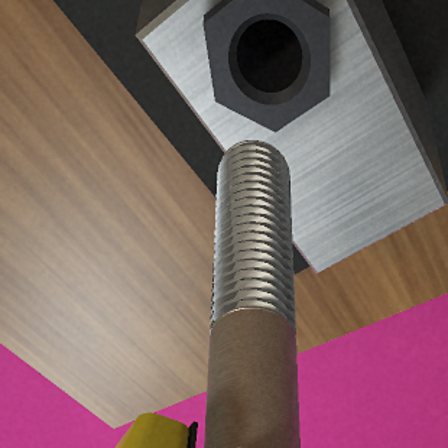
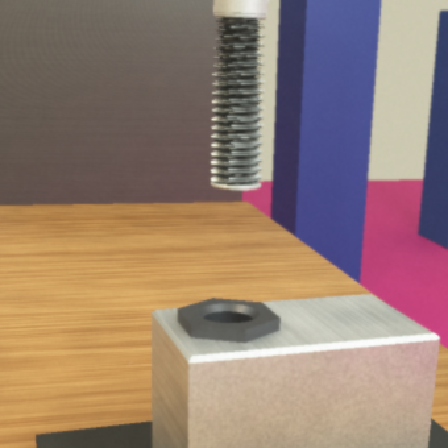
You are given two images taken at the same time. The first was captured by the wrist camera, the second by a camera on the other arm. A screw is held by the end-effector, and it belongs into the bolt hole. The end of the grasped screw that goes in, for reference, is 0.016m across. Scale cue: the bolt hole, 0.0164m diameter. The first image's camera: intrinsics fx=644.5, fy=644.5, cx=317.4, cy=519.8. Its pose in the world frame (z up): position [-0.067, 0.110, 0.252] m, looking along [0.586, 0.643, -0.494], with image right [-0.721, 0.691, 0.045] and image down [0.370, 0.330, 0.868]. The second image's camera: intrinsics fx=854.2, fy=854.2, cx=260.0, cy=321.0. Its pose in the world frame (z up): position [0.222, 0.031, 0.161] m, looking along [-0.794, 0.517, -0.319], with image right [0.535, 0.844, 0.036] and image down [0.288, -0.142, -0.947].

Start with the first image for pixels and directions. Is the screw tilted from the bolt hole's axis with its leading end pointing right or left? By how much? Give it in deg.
0°
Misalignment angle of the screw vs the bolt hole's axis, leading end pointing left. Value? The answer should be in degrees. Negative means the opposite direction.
0
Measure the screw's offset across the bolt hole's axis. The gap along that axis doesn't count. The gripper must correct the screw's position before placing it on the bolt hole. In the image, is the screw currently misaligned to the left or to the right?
To the left
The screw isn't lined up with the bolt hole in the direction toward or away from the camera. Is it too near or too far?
Too far
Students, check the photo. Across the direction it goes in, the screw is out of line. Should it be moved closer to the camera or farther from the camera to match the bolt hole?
Closer
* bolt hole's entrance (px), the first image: (269, 61)
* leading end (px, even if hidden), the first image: (254, 174)
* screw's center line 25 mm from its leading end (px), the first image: (253, 249)
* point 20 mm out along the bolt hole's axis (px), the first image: (270, 106)
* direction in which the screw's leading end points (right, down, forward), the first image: [-0.04, -0.87, 0.49]
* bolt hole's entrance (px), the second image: (228, 313)
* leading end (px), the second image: (235, 186)
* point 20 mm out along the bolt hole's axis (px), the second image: (229, 253)
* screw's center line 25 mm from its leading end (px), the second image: (238, 102)
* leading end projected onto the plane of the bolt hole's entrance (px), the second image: (232, 317)
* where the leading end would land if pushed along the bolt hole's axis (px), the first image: (255, 71)
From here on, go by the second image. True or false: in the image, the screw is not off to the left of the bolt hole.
True
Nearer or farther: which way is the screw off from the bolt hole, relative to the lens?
Nearer
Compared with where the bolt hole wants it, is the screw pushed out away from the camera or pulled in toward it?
Pulled in
